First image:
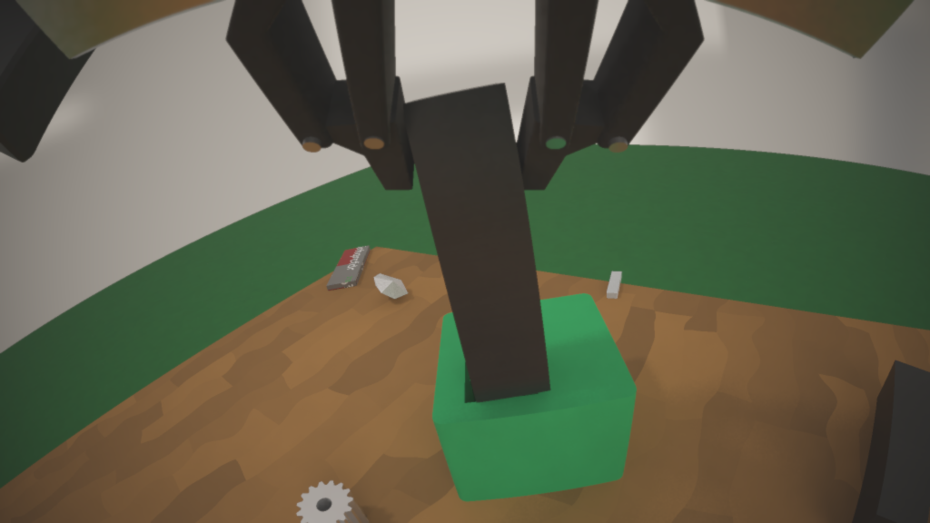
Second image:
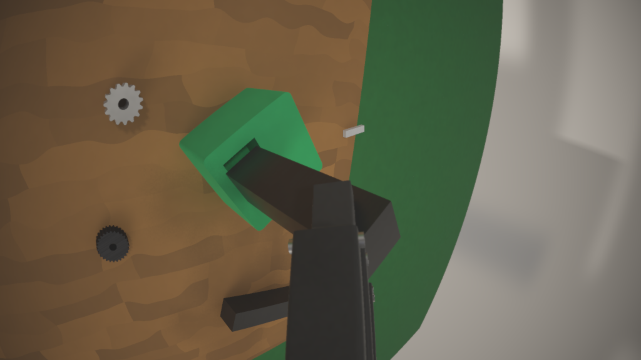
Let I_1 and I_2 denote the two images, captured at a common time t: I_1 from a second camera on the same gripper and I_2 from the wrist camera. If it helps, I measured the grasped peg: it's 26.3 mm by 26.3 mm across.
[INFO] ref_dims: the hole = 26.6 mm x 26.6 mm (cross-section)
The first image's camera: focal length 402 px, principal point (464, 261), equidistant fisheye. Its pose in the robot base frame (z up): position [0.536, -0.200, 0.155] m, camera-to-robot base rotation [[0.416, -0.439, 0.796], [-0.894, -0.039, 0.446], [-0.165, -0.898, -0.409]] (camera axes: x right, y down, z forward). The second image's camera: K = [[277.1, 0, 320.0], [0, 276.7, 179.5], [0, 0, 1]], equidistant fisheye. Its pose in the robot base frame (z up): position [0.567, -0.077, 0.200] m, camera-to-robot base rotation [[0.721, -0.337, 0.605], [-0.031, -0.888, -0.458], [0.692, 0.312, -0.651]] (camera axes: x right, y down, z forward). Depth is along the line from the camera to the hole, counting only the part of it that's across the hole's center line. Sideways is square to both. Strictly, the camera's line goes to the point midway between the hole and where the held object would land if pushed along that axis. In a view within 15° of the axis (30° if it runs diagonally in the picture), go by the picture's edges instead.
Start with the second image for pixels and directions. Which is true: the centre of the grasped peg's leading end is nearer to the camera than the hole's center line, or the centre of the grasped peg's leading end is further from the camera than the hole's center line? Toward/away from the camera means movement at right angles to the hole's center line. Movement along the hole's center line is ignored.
further
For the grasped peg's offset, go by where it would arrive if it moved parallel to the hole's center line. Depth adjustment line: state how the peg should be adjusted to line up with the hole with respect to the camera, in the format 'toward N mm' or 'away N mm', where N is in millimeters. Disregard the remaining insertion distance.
toward 3.2 mm
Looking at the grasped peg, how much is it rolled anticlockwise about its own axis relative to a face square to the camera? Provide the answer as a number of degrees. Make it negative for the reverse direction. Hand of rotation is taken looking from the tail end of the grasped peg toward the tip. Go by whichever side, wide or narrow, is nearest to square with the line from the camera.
-20
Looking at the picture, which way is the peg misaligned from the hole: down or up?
Down
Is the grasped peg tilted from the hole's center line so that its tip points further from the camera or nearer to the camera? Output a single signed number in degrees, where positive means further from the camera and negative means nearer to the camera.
2
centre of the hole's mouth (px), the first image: (499, 374)
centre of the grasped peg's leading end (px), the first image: (510, 372)
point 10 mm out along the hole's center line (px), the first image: (496, 354)
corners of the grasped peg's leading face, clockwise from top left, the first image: (475, 356), (539, 345), (550, 390), (476, 402)
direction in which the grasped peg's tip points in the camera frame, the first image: [0.20, 0.89, 0.42]
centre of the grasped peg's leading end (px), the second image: (251, 174)
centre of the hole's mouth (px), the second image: (248, 166)
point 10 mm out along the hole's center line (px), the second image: (257, 170)
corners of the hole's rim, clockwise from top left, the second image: (222, 165), (254, 137), (272, 167), (244, 193)
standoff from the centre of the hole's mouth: 2.2 mm
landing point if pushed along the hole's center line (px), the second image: (249, 173)
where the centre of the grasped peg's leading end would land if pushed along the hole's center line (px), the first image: (510, 377)
